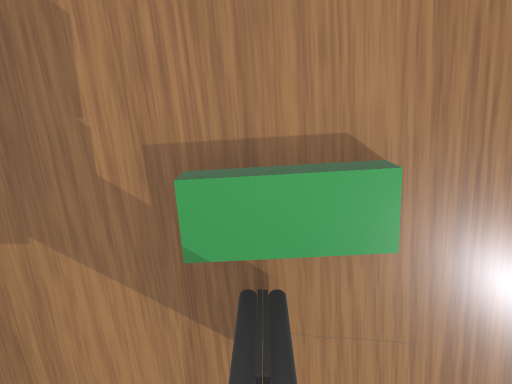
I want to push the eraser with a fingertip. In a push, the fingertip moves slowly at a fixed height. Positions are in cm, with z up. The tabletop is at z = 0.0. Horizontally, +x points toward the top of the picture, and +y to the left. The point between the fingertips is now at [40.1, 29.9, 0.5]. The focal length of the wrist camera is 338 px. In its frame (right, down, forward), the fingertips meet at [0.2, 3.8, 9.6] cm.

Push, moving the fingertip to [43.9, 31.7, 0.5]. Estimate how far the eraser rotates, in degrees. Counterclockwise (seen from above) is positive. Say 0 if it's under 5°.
-43
